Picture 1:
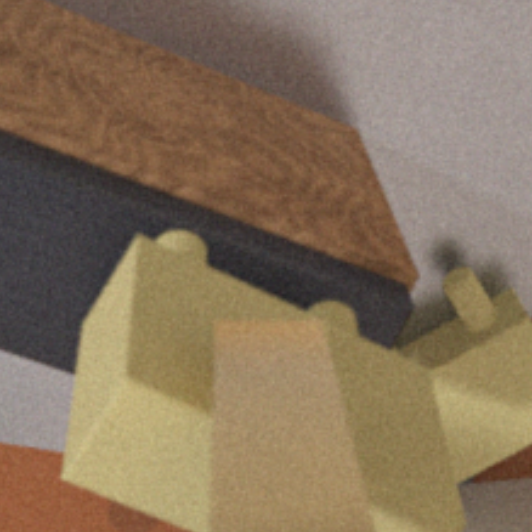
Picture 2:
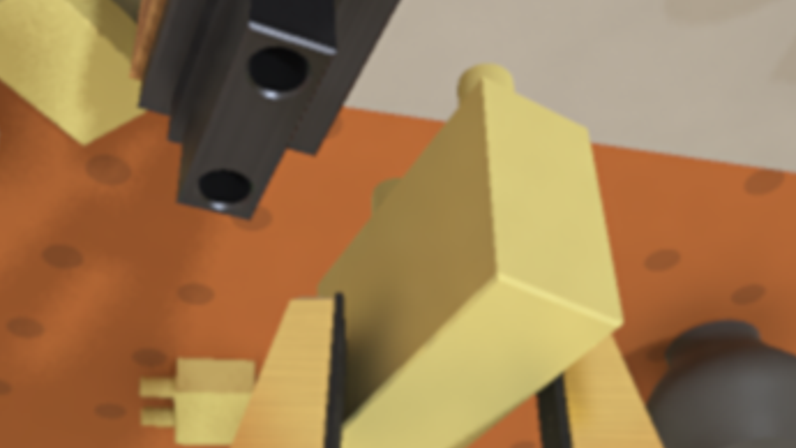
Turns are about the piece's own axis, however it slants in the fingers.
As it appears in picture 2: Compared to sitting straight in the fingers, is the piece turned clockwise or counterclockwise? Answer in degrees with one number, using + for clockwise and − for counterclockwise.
29

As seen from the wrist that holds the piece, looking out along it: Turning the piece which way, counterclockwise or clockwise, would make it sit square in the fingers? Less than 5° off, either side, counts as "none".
counterclockwise

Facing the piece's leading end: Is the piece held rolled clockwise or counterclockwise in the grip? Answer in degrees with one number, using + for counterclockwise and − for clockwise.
29
